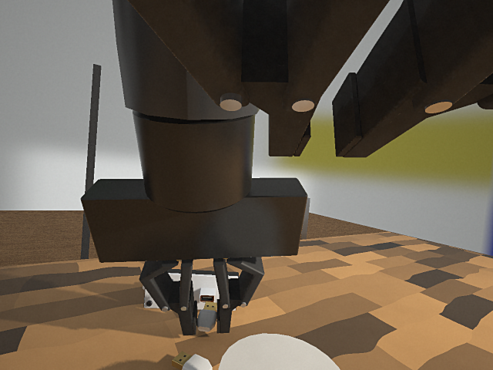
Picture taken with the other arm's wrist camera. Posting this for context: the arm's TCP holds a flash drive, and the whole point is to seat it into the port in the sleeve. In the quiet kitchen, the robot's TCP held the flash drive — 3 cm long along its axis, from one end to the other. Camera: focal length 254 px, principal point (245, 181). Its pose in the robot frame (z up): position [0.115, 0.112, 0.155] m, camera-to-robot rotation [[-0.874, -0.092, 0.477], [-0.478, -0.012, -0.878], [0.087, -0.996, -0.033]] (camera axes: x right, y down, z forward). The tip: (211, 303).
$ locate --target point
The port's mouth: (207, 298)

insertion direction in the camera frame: [-0.10, -0.04, 0.99]
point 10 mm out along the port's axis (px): (206, 303)
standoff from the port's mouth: 7 mm
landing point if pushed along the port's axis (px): (211, 299)

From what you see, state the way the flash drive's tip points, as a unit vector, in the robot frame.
[0.39, -0.87, 0.29]

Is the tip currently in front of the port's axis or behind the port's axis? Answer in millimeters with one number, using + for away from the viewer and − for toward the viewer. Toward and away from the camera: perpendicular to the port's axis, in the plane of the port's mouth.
1

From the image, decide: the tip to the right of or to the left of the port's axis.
right

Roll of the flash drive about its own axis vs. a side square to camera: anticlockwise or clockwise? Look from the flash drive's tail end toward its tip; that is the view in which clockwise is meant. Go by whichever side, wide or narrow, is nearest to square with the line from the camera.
anticlockwise

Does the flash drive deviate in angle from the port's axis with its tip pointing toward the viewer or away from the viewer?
toward

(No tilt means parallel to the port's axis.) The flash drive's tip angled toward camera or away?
toward

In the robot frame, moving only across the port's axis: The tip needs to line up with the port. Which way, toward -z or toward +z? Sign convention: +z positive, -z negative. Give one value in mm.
1

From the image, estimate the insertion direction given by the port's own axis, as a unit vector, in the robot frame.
[0.56, -0.83, 0.00]

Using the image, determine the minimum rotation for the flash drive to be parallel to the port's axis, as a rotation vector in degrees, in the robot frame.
[14, 10, 10]

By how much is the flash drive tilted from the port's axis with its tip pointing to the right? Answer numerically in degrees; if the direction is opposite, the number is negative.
10
